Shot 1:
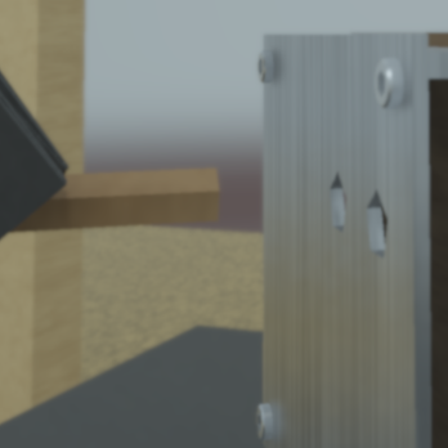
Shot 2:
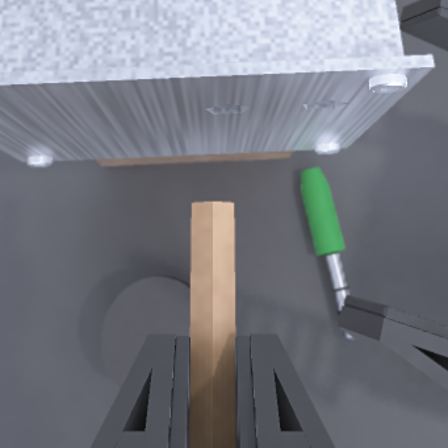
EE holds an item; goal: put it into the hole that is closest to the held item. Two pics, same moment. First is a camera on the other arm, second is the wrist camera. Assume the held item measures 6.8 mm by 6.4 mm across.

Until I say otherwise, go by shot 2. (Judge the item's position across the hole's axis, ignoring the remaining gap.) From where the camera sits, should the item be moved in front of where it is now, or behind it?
behind
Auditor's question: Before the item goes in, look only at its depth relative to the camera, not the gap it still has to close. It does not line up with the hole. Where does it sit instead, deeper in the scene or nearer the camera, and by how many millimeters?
Nearer the camera, 1.5 mm
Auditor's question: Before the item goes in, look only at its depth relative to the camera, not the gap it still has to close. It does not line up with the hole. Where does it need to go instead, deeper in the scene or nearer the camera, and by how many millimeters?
Deeper in the scene, 1.5 mm
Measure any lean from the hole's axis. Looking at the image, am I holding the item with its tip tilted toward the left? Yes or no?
No
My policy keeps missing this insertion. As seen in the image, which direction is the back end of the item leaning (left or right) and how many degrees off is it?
Left, 2 degrees
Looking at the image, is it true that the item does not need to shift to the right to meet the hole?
No
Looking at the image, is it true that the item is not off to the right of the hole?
Yes
